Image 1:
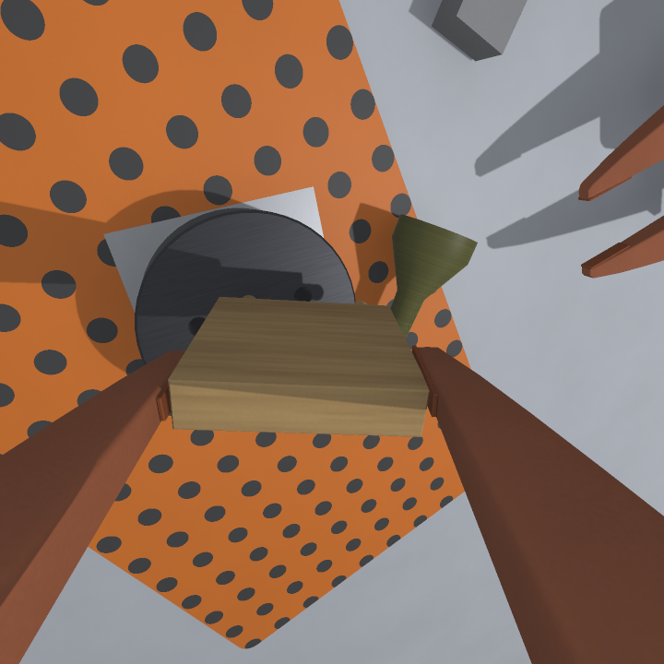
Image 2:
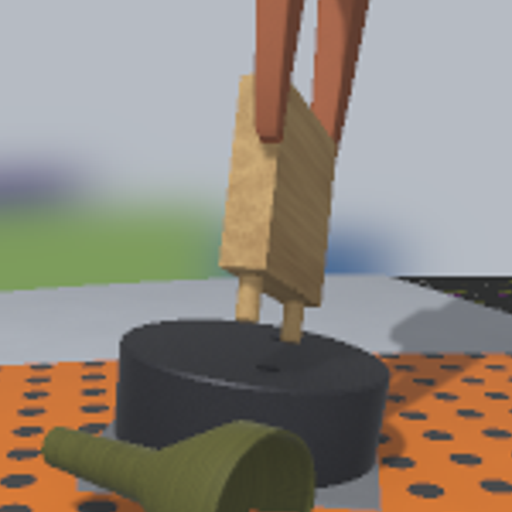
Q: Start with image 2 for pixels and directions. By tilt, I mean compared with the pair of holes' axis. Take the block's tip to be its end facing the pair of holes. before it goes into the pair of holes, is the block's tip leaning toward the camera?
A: yes
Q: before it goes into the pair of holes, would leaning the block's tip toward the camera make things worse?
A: yes
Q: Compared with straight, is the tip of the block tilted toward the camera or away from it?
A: The tip is tilted 19° toward the camera.
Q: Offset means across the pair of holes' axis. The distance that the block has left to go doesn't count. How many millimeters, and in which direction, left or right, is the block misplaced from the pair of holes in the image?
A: 2.0 mm, left
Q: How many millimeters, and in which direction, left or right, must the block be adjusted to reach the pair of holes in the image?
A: 2.0 mm, right
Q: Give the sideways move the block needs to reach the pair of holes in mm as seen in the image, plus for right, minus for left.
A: +2.0 mm
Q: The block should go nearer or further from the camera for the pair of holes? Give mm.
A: Further, 17.3 mm.
